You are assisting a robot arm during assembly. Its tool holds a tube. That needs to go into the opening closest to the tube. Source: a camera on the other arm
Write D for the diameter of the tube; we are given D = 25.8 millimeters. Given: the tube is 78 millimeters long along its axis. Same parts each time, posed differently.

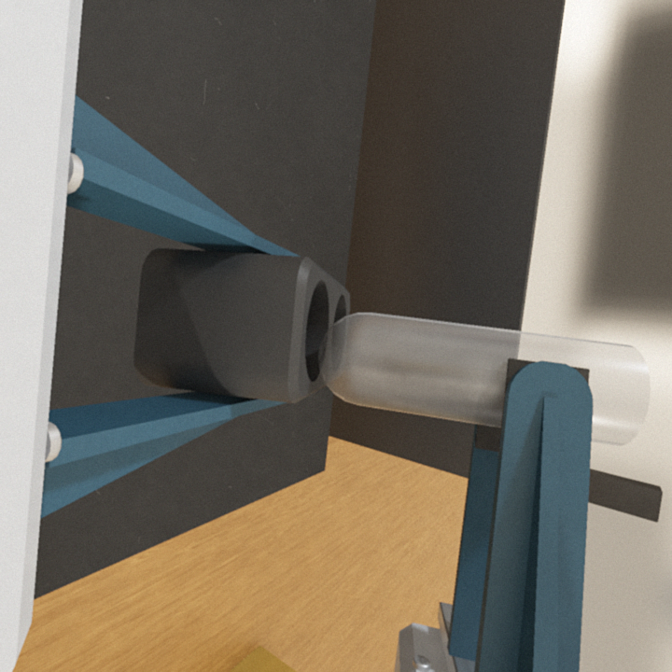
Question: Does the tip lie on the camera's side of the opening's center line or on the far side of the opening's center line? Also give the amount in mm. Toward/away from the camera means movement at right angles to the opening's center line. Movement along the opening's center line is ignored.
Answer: 4 mm to the far side

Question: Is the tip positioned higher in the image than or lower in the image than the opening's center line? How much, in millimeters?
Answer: 6 mm lower

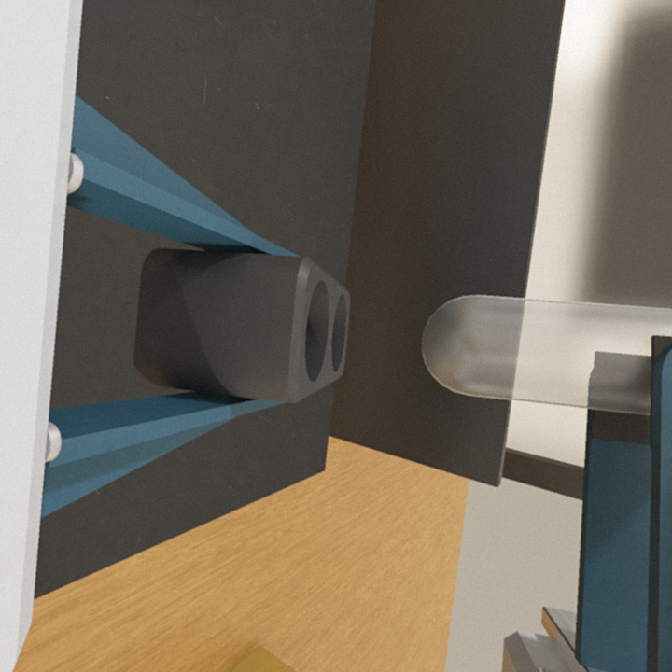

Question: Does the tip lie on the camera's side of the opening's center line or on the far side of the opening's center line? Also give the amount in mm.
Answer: 0 mm

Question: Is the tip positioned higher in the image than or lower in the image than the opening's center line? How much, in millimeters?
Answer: 0 mm

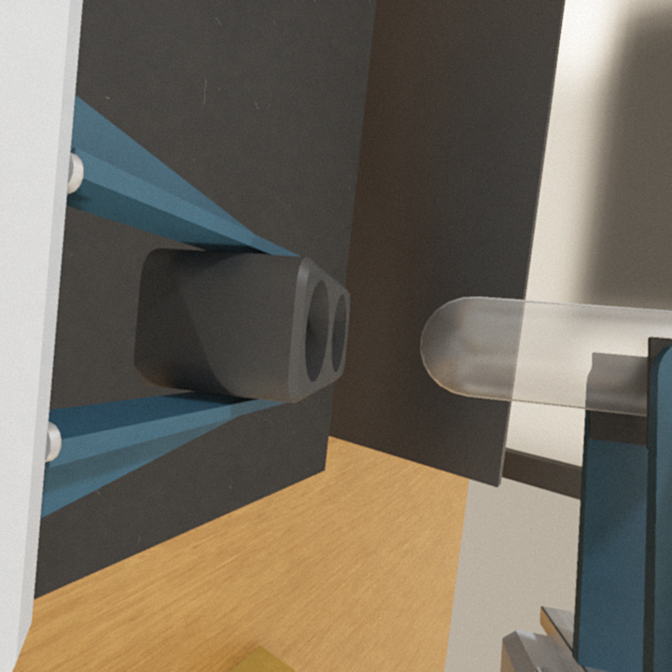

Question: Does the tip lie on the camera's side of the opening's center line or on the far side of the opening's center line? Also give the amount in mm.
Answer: 1 mm to the far side

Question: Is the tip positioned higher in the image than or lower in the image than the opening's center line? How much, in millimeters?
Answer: 0 mm

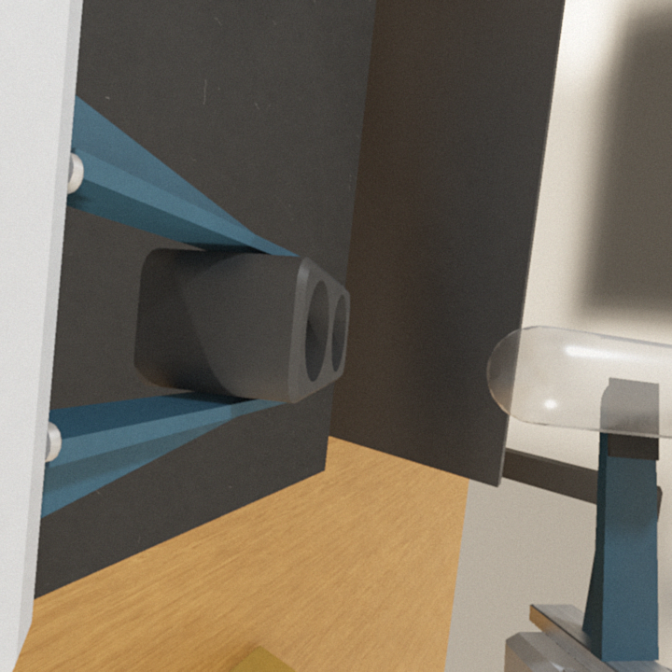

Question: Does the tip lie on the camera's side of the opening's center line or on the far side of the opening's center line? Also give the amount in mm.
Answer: 1 mm to the camera's side

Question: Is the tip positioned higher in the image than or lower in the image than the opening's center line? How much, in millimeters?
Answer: 6 mm lower

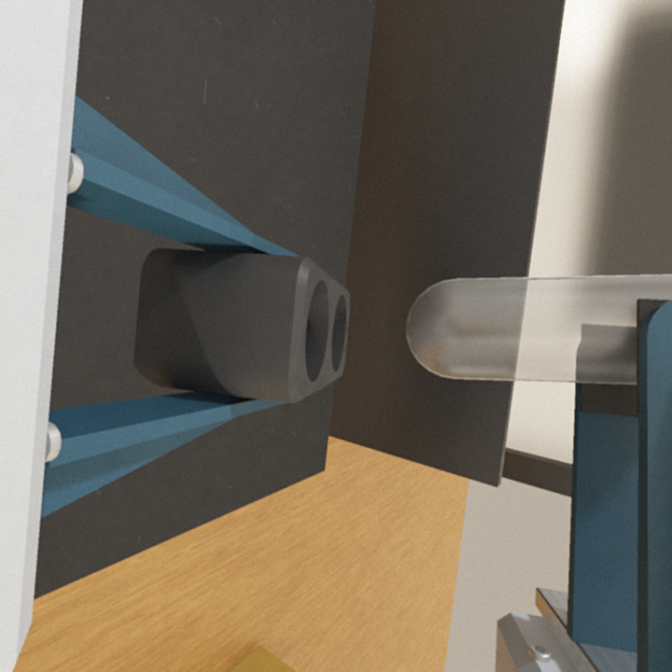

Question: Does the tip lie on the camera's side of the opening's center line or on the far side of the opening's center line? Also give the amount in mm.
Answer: 1 mm to the far side

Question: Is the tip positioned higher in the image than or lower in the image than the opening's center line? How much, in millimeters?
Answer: 3 mm higher
